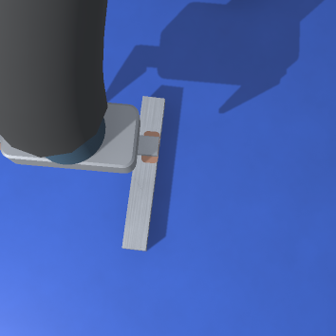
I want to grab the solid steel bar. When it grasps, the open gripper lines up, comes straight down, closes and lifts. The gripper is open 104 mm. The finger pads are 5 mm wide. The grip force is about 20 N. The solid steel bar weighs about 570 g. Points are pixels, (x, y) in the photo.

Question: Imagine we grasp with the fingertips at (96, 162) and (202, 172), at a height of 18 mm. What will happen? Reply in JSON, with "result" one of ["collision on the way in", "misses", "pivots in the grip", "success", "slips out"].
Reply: {"result": "success"}
